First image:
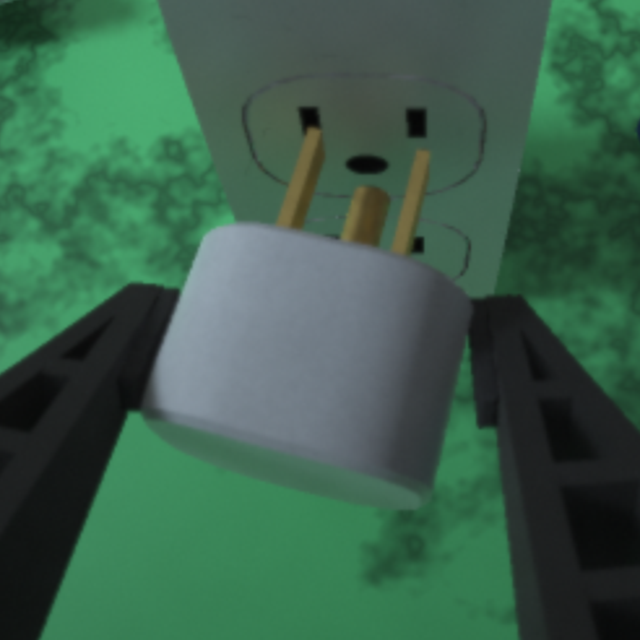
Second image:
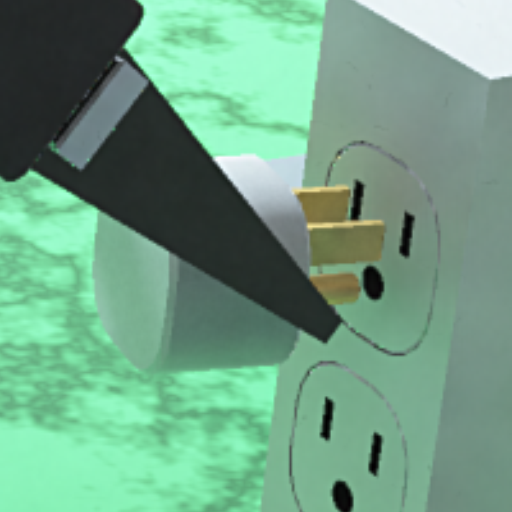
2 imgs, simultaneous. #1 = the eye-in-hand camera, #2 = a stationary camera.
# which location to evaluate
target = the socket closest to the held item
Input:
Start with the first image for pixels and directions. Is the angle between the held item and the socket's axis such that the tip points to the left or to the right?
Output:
right

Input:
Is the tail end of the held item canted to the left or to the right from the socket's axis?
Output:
left

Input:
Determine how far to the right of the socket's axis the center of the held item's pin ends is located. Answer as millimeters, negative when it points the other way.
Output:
1

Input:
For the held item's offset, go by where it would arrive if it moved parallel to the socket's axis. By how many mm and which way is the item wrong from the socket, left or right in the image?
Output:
1 mm right

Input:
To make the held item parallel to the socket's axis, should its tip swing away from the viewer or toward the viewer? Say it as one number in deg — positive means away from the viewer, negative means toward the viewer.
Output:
0

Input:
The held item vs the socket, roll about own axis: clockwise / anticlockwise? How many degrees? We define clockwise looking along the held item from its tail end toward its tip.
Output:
0°
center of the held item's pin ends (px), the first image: (372, 171)
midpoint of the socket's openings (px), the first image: (365, 143)
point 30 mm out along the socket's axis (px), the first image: (357, 374)
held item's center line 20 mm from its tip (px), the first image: (329, 320)
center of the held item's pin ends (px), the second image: (360, 253)
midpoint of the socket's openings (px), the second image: (377, 248)
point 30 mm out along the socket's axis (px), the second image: (220, 280)
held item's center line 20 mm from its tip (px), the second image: (241, 261)
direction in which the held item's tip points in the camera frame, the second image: [0.92, -0.06, 0.40]
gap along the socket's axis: 4 mm
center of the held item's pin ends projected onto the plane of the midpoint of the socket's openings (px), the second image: (381, 248)
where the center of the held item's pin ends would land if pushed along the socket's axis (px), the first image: (373, 141)
